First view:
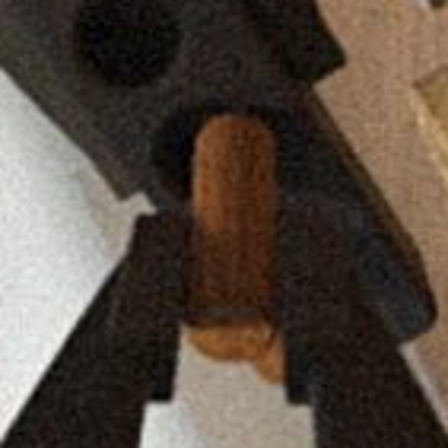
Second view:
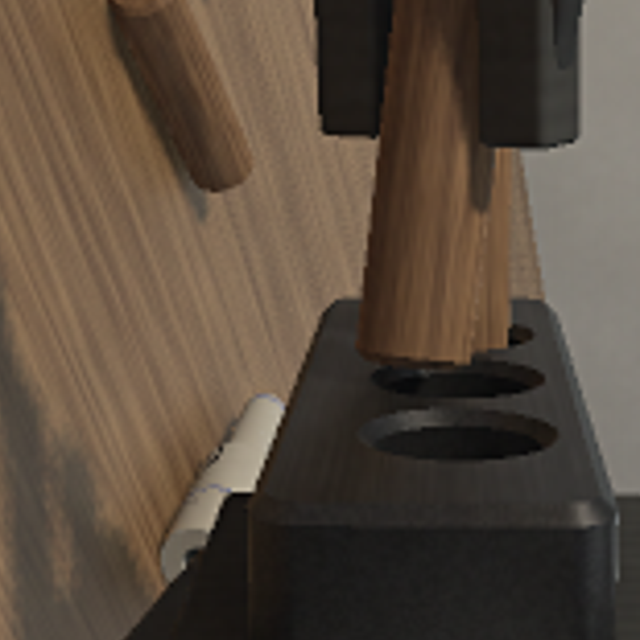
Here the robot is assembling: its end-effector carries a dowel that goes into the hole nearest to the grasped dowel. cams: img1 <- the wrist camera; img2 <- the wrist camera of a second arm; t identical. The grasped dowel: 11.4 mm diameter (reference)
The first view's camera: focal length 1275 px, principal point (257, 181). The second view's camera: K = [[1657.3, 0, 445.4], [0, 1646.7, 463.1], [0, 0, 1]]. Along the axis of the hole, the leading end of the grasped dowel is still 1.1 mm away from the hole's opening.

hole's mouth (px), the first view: (209, 156)
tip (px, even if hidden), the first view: (235, 144)
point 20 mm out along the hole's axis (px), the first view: (205, 206)
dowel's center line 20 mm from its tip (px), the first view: (234, 220)
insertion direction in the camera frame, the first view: [-0.01, -0.35, 0.94]
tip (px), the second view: (411, 365)
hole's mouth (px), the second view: (457, 377)
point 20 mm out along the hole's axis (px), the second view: (459, 172)
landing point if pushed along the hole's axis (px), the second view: (411, 376)
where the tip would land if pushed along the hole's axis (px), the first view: (235, 141)

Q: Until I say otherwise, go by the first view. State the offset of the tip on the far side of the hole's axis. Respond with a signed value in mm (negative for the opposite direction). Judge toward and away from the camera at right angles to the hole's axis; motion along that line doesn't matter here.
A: -2.5

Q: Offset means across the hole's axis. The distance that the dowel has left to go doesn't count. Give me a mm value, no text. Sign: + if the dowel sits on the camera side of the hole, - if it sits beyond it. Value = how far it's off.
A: 2.5

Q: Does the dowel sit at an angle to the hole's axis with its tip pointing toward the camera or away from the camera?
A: toward
